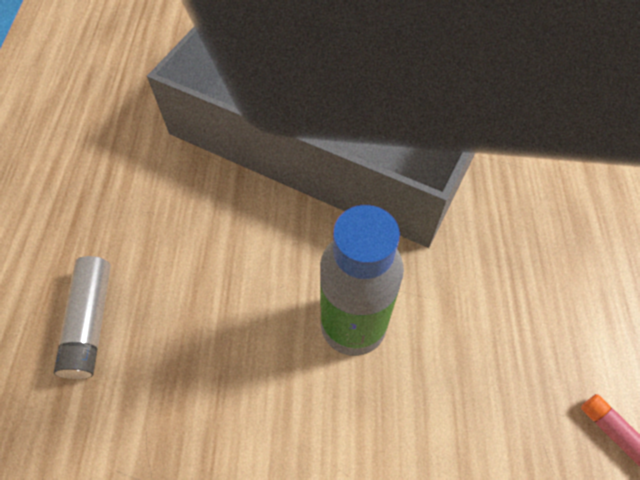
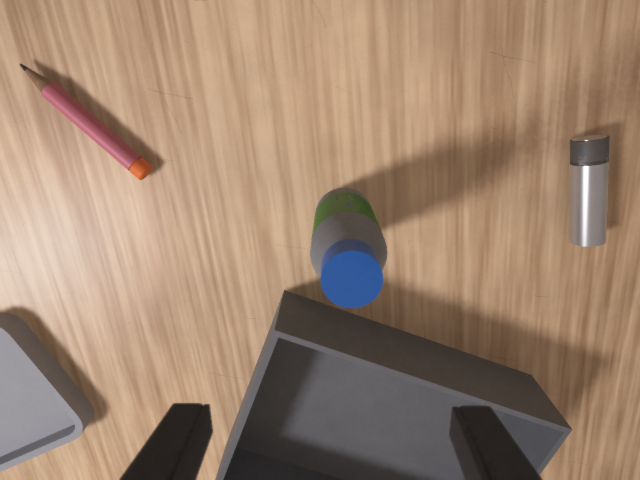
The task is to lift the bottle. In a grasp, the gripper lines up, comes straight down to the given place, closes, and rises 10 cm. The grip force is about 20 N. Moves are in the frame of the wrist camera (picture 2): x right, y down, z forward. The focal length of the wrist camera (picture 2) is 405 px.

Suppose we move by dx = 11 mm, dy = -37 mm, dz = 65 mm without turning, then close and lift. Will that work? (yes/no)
yes

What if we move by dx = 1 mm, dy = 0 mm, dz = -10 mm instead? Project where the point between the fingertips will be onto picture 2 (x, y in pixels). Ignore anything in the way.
(333, 435)

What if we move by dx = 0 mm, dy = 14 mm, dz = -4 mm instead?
(330, 473)
